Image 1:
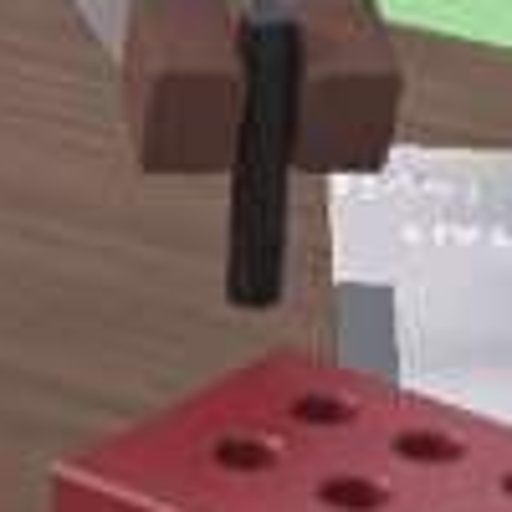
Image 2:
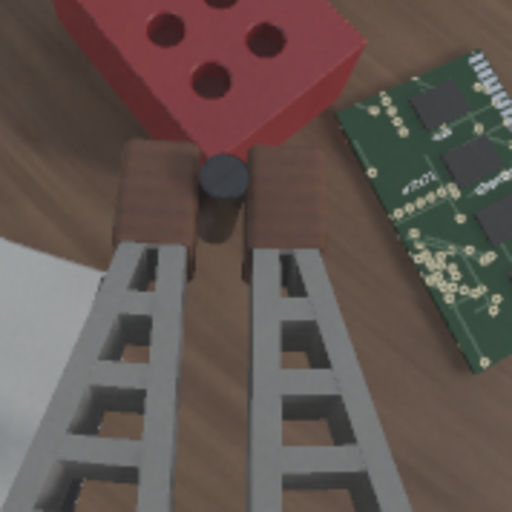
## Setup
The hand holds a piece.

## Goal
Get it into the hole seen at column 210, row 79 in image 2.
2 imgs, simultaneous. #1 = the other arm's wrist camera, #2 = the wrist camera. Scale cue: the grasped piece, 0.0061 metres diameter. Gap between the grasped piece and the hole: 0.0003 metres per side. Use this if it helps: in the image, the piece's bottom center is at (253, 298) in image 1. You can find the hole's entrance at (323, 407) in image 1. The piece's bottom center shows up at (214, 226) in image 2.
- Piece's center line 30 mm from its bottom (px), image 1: (268, 28)
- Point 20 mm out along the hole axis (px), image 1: (335, 217)
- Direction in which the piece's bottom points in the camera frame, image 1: [-0.07, 0.94, 0.33]
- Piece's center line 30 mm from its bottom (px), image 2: (224, 179)
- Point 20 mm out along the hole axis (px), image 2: (215, 30)
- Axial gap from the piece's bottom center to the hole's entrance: 0.2 mm
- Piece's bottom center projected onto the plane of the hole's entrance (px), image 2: (214, 226)
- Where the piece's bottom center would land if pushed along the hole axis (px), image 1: (253, 300)

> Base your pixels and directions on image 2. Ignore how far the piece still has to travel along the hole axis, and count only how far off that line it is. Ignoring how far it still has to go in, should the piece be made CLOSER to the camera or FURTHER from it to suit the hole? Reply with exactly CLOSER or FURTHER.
FURTHER

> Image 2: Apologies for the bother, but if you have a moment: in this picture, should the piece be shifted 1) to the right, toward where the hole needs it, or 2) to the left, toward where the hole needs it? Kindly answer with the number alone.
2

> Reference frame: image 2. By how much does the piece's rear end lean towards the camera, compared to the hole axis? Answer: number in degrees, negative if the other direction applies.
0

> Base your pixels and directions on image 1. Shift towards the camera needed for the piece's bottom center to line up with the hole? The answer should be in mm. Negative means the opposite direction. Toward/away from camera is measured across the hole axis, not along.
+24.7

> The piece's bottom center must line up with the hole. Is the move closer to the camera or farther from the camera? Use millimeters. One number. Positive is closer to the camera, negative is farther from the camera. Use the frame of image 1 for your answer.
+24.7
